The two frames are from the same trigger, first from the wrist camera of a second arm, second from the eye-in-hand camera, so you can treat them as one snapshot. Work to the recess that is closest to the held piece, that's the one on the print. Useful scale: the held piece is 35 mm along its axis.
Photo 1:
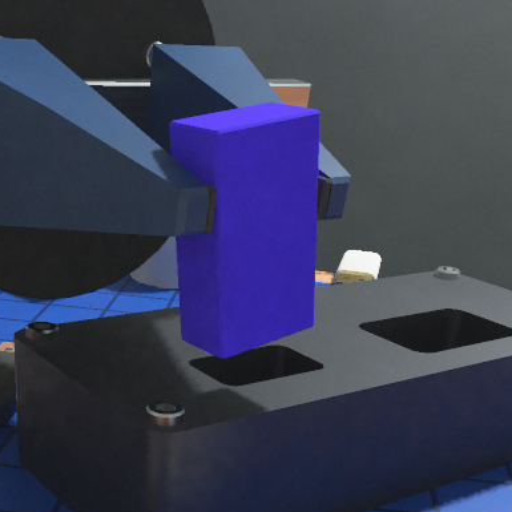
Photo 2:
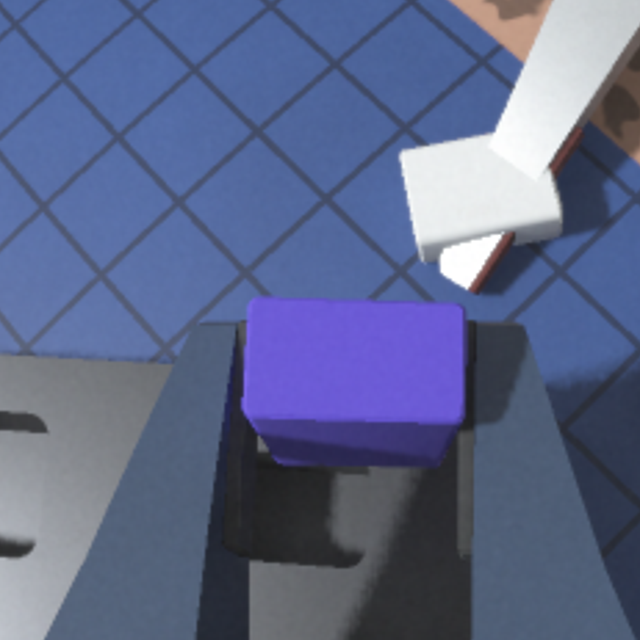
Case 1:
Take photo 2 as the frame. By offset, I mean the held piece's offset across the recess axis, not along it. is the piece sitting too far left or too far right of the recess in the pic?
too far right

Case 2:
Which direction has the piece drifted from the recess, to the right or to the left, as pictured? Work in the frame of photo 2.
It has drifted to the right.

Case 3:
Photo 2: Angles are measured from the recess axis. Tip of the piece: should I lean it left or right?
Right.

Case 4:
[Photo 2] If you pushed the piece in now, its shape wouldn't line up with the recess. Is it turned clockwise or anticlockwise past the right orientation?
It's turned anticlockwise past it.

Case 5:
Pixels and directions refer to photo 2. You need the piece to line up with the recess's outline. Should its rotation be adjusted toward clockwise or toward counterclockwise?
It should be adjusted toward clockwise.

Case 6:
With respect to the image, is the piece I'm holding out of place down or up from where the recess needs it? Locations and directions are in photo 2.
up
